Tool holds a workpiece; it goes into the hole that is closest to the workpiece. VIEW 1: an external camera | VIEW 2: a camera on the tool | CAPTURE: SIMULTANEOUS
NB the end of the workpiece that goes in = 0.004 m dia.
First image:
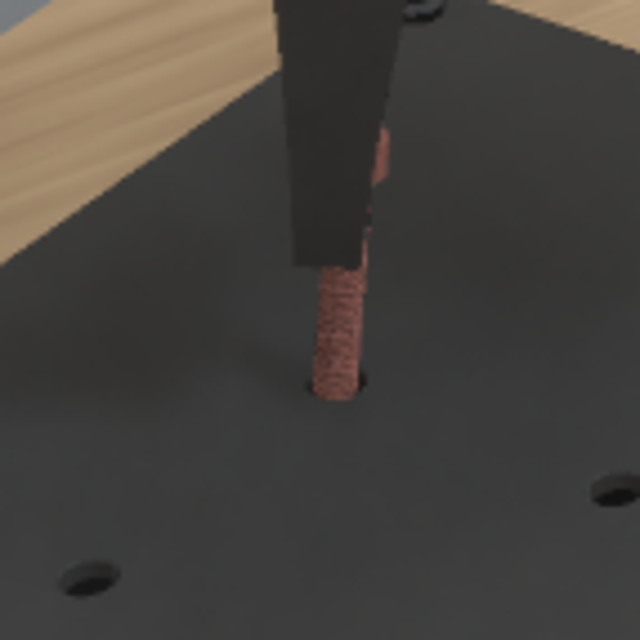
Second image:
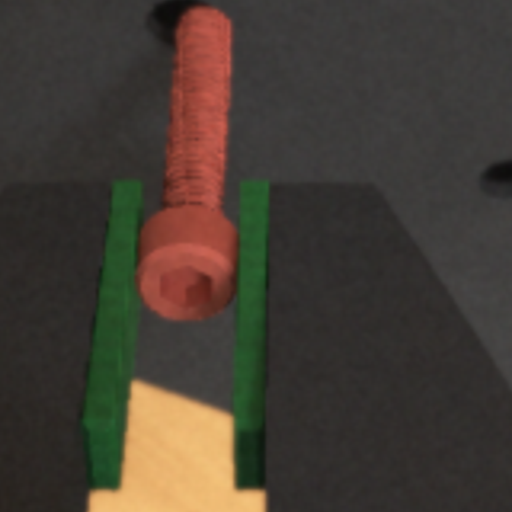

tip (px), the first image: (334, 389)
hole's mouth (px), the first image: (337, 382)
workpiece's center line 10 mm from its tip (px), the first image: (341, 298)
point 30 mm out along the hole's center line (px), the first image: (297, 113)
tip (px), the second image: (204, 28)
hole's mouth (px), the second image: (181, 24)
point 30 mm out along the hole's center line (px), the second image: (184, 363)
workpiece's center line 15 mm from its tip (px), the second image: (195, 155)
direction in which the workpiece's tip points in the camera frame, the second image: [0.00, -0.59, 0.81]
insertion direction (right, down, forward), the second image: [-0.05, -0.72, 0.70]
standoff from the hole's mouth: 0.5 mm
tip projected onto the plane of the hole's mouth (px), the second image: (204, 24)
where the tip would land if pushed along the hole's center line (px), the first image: (335, 393)

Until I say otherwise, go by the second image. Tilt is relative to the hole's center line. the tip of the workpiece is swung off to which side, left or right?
right

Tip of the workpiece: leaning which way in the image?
Right

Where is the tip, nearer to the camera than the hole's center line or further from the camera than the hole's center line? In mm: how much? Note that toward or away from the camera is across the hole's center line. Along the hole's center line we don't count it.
0.0 mm

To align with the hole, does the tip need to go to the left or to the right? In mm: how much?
1.7 mm left

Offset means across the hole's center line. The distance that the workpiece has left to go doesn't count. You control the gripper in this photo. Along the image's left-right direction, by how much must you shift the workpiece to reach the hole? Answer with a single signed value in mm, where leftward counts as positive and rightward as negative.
+1.7 mm

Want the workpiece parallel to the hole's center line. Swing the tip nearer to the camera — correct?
yes

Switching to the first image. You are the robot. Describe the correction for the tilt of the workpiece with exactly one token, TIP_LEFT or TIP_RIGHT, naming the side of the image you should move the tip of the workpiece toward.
TIP_RIGHT

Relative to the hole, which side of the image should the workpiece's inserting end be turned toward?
Right
